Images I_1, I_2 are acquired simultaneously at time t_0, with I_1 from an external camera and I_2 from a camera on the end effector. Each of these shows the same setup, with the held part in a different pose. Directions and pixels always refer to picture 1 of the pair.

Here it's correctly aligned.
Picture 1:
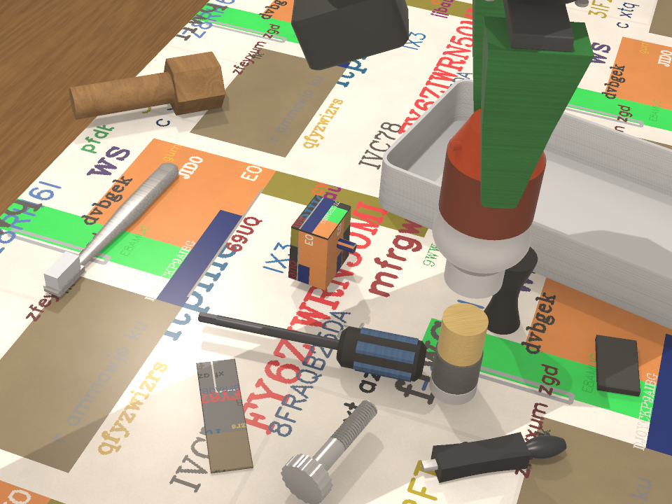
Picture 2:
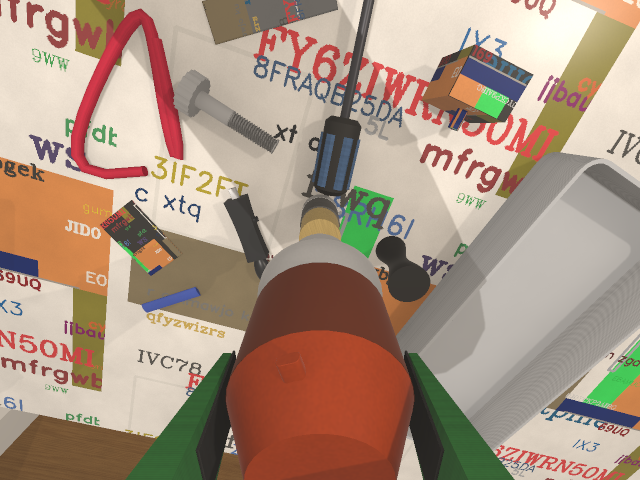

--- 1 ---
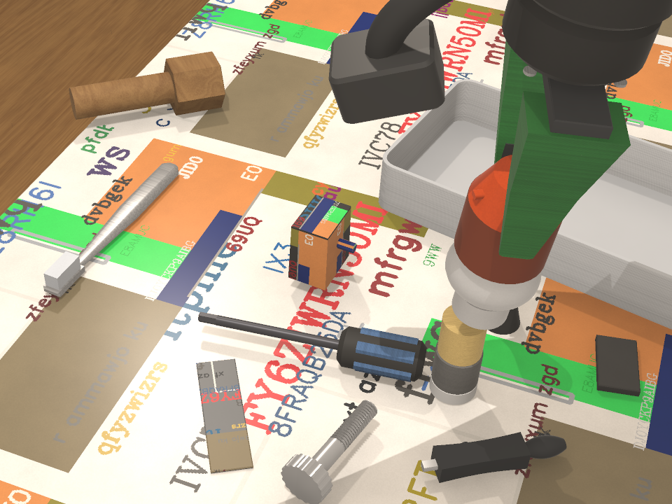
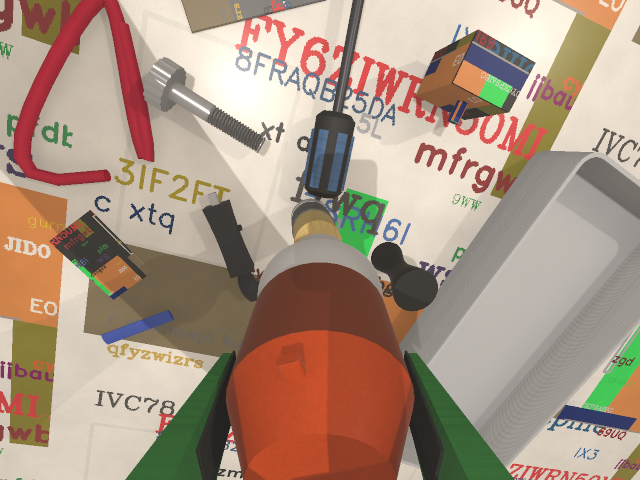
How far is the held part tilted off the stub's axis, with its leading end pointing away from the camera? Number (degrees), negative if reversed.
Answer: 5
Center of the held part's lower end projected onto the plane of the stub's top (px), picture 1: (477, 320)

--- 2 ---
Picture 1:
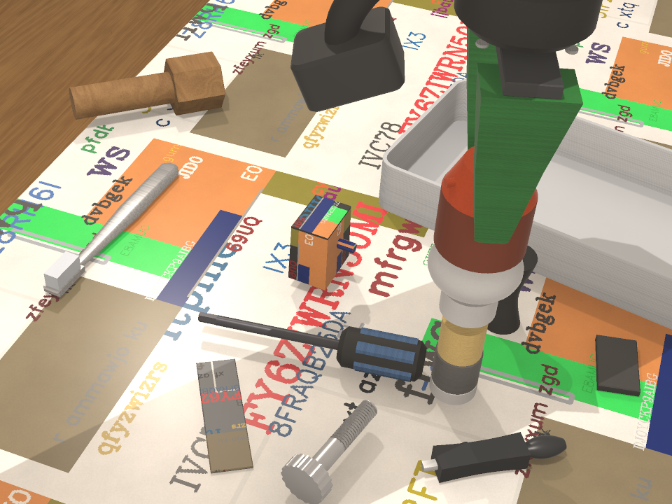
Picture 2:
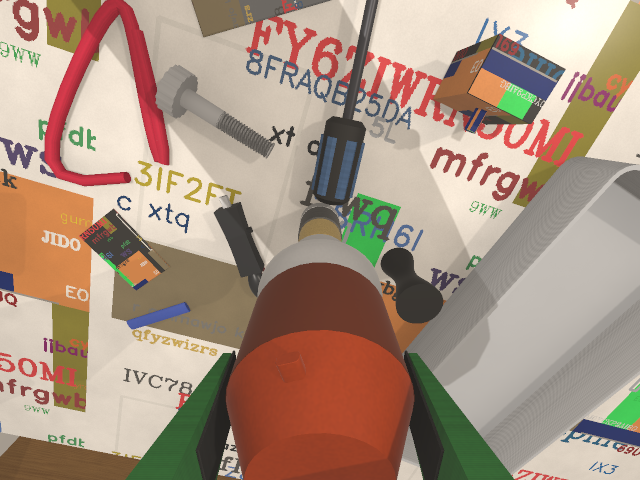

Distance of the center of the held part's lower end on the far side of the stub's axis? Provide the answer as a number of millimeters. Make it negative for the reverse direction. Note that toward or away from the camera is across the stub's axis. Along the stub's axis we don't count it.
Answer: 0.0

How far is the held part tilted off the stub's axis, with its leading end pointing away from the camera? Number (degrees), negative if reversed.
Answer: 0
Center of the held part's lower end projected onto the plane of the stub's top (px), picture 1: (465, 319)

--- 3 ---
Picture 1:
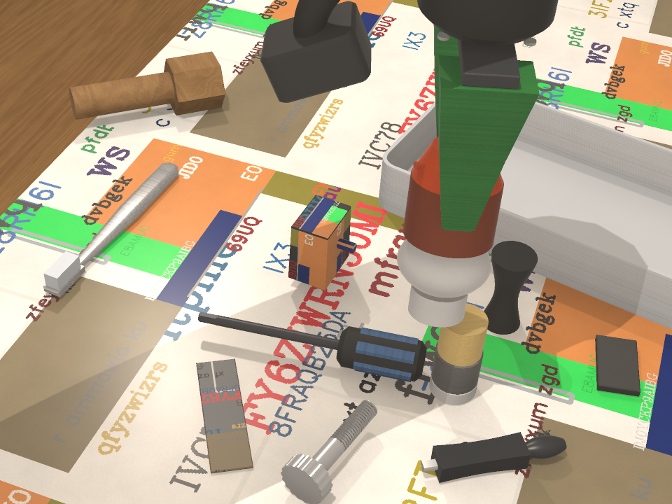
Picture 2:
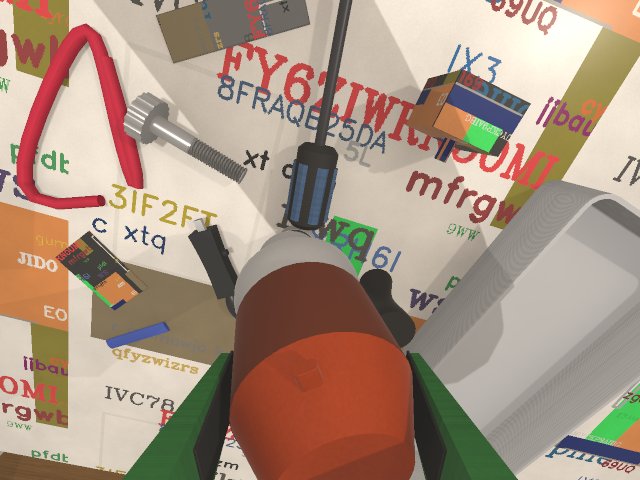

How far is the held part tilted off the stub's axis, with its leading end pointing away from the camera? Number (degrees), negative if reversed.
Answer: -12
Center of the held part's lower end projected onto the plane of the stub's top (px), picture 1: (435, 316)

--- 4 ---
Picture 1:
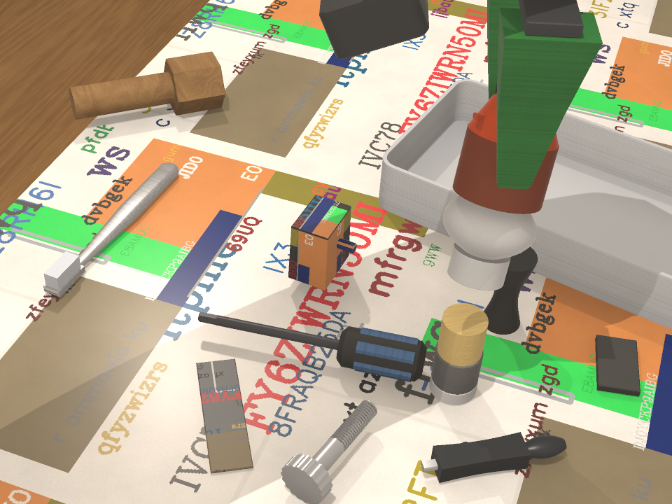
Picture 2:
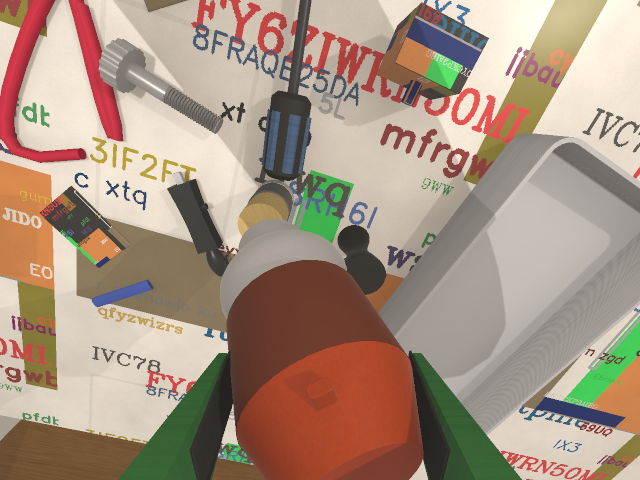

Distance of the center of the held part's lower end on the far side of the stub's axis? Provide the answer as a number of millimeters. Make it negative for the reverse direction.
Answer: 8.5

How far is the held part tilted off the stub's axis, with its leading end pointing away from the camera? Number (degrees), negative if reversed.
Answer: -20
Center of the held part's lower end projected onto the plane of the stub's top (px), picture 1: (469, 307)

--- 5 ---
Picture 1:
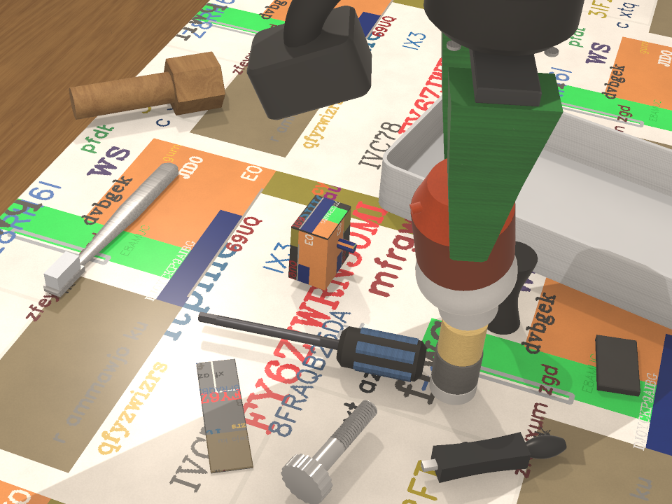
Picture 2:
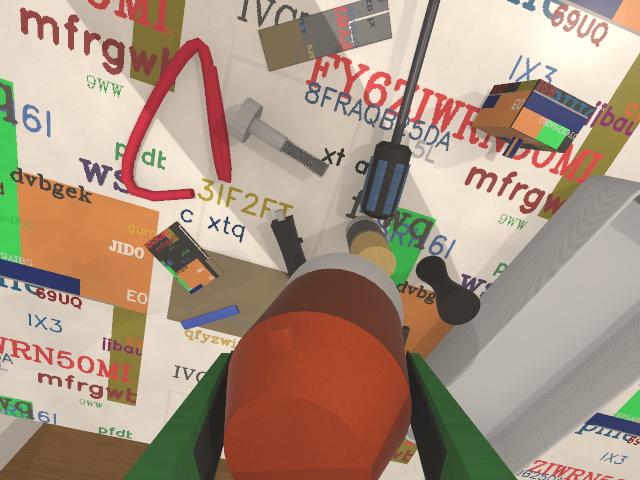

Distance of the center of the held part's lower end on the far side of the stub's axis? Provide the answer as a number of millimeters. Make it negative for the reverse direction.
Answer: -17.3

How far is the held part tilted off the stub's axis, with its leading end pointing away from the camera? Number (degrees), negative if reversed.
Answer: 13
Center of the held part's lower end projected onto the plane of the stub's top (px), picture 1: (460, 343)
